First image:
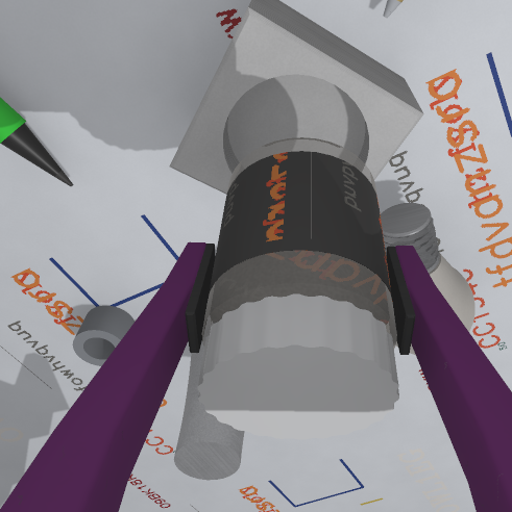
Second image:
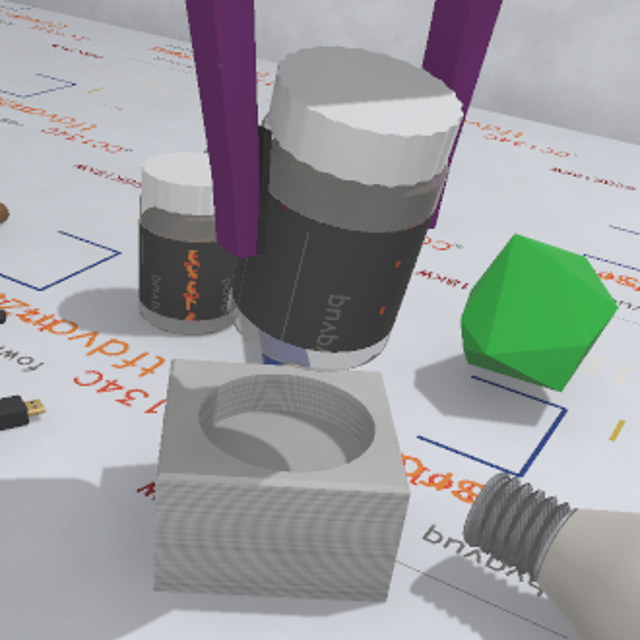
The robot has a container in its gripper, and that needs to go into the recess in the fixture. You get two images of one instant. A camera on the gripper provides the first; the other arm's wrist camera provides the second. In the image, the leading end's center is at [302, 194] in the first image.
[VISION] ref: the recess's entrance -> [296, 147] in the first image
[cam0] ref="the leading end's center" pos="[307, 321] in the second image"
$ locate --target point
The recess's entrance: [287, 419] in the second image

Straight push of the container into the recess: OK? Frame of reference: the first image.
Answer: Not yet. Tilt the container's rear end 12° to the near side, pivoting on its leading end. Then slide it straight in.
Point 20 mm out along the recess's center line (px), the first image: [295, 171]
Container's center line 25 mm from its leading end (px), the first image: [301, 253]
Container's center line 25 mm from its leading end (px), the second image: [327, 246]
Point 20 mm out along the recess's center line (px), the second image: [293, 361]
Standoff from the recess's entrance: 33 mm
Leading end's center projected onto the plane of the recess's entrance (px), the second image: [295, 419]
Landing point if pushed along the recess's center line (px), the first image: [302, 149]
